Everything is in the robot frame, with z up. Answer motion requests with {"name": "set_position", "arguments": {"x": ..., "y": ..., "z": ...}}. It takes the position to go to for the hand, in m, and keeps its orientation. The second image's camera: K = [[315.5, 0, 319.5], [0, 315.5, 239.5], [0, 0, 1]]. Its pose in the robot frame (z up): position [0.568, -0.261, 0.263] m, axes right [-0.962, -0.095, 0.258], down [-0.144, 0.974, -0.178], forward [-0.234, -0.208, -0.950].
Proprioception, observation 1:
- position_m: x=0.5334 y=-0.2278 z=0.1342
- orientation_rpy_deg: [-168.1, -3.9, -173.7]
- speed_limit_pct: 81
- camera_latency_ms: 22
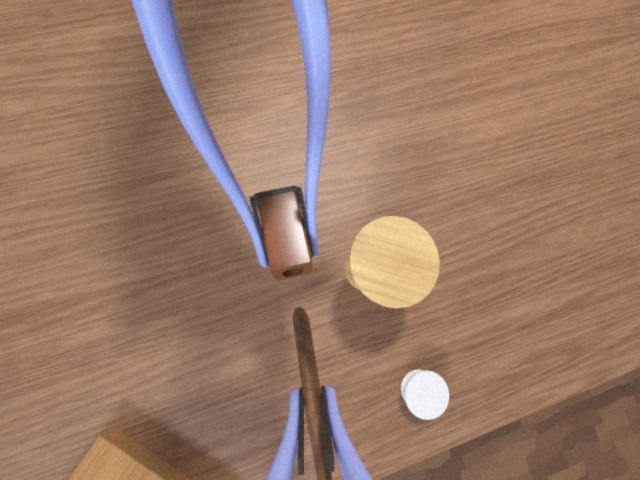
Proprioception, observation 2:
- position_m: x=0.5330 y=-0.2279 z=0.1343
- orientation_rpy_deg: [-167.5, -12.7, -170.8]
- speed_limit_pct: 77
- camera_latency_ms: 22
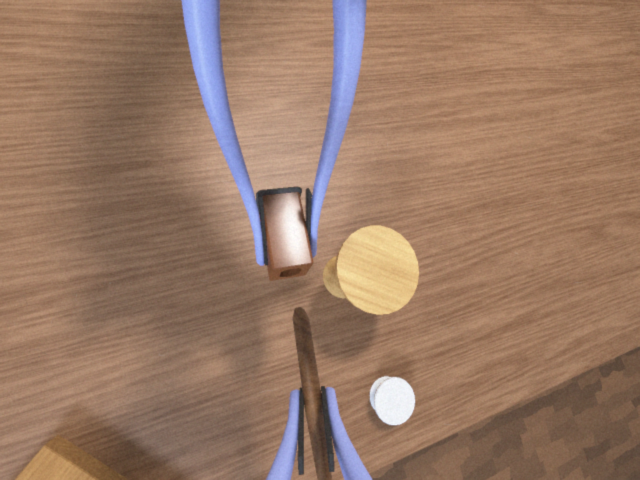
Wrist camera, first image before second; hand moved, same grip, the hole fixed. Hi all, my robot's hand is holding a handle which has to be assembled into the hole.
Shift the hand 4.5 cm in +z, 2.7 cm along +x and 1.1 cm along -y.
{"name": "set_position", "arguments": {"x": 0.5600, "y": -0.2389, "z": 0.1793}}

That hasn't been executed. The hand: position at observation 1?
x=0.5334 y=-0.2278 z=0.1342
